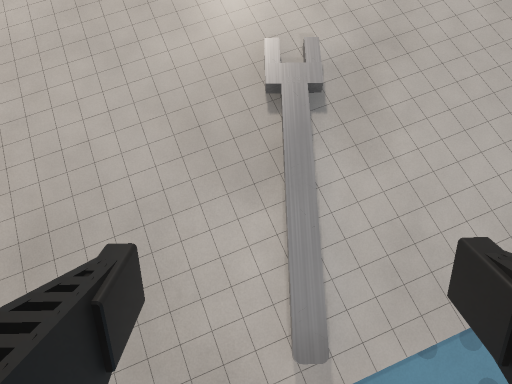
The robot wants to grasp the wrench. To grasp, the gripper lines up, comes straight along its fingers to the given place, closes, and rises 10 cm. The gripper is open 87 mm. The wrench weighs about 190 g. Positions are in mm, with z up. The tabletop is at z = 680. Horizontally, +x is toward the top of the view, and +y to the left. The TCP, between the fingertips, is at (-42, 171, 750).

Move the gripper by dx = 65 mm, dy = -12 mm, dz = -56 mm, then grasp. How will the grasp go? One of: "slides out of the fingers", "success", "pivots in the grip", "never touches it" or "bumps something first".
success

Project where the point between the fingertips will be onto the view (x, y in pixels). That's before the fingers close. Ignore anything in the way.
(304, 160)

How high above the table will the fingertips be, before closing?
13 mm

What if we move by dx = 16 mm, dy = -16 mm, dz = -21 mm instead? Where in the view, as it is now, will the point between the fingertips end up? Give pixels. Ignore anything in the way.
(335, 237)

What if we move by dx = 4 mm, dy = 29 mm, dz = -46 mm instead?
(212, 285)
